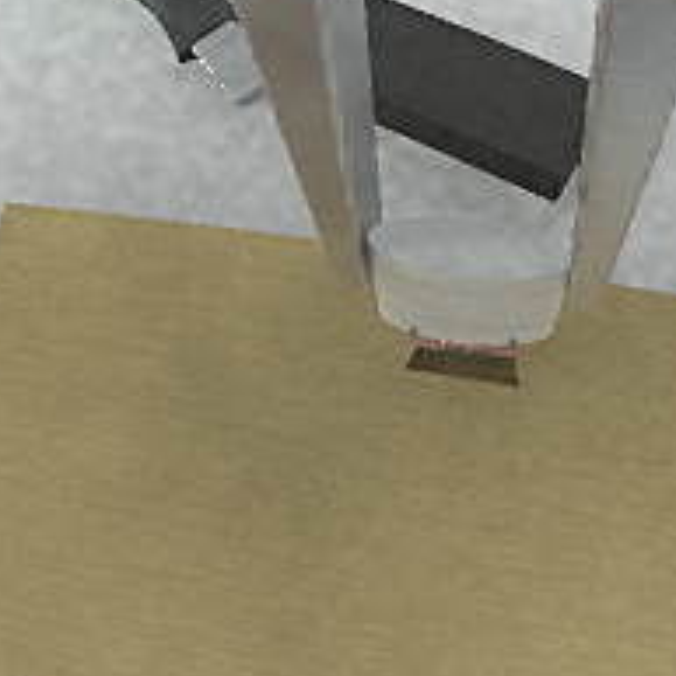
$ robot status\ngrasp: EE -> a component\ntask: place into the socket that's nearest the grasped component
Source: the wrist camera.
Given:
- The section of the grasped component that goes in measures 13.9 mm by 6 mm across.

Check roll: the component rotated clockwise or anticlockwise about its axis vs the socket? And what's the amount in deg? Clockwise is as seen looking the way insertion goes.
3.7 degrees anticlockwise

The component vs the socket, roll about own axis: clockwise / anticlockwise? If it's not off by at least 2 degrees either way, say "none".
Anticlockwise

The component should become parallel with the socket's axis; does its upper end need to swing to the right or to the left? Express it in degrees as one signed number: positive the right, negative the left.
-3.7

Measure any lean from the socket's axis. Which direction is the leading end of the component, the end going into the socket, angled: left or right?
left

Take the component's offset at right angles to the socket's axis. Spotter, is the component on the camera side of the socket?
No

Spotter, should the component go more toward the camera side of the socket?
Yes
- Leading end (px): (464, 339)
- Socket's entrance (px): (466, 352)
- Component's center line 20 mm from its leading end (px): (468, 288)
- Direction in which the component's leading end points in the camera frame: [-0.03, 0.24, 0.97]
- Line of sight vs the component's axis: 18.3 degrees
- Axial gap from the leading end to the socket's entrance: 0.4 mm
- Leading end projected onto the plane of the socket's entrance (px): (464, 340)
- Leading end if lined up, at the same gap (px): (466, 351)
